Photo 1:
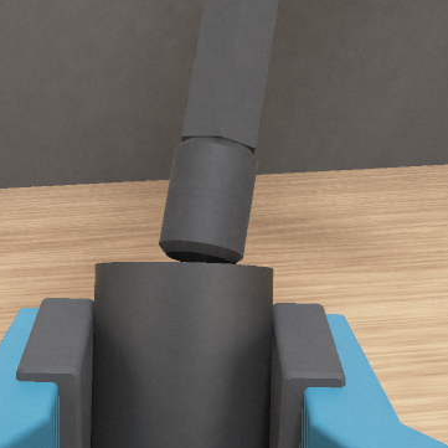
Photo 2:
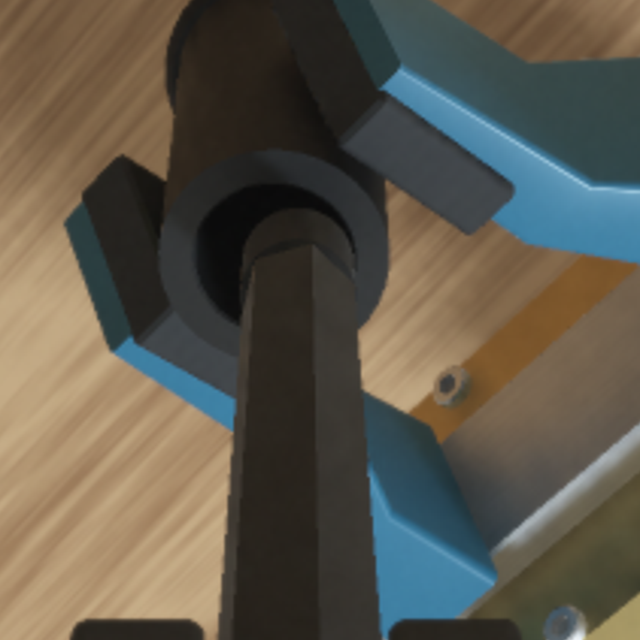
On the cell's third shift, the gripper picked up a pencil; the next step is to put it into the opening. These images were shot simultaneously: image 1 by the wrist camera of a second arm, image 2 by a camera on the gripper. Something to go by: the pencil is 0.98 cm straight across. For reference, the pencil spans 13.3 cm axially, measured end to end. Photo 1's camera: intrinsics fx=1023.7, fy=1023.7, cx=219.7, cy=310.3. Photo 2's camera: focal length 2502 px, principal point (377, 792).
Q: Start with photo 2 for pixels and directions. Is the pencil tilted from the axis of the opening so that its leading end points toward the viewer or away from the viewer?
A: away
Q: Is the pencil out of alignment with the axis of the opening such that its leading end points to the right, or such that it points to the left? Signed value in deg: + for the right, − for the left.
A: 0.0
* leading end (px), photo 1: (199, 259)
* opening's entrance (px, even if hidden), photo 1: (184, 267)
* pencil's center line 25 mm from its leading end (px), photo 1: (233, 54)
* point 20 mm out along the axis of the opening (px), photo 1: (188, 94)
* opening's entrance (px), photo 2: (274, 259)
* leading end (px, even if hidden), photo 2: (298, 260)
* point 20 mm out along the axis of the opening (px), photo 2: (271, 362)
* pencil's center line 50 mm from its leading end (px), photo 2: (297, 434)
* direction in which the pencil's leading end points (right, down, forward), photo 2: [-0.03, -0.44, 0.90]
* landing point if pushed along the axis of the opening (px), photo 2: (298, 256)
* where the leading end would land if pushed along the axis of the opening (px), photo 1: (199, 266)
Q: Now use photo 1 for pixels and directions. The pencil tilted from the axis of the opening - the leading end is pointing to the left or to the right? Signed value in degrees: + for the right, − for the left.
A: -7.8
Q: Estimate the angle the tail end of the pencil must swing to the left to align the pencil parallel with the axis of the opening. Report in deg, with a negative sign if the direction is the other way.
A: 7.8
